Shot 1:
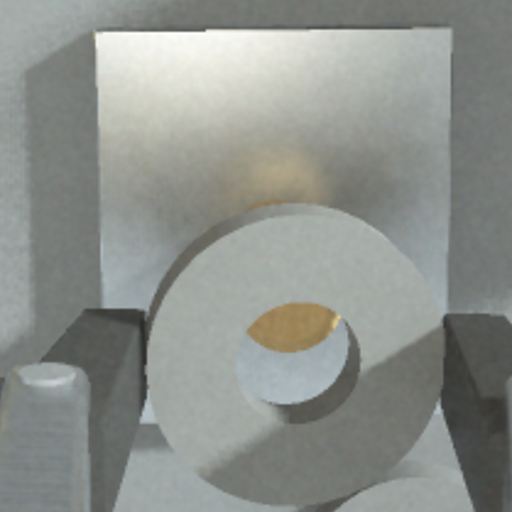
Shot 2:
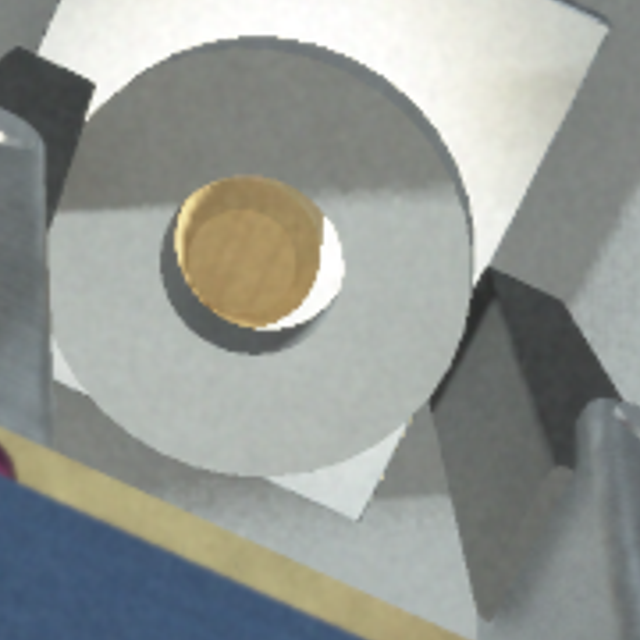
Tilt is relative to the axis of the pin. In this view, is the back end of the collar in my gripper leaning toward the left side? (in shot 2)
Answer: Yes

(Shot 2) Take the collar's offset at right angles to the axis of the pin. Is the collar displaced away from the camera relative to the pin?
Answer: No

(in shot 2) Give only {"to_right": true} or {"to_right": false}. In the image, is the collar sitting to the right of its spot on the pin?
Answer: {"to_right": true}

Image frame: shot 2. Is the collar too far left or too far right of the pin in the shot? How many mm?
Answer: Right, 1 mm
